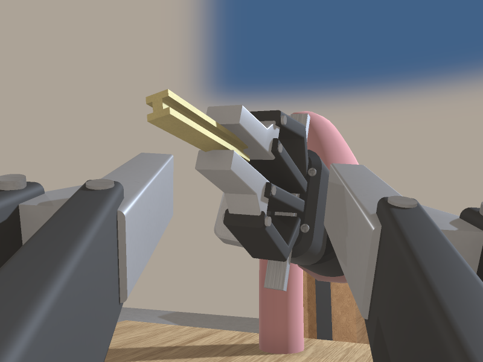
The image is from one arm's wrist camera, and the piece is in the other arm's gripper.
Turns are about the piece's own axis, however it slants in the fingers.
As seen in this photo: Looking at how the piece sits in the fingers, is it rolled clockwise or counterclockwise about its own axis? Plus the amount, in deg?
Counterclockwise, 15 deg

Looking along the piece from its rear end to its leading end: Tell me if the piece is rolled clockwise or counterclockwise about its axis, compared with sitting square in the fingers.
Clockwise

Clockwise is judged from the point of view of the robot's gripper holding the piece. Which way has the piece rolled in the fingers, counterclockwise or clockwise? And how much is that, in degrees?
Clockwise, 15 deg
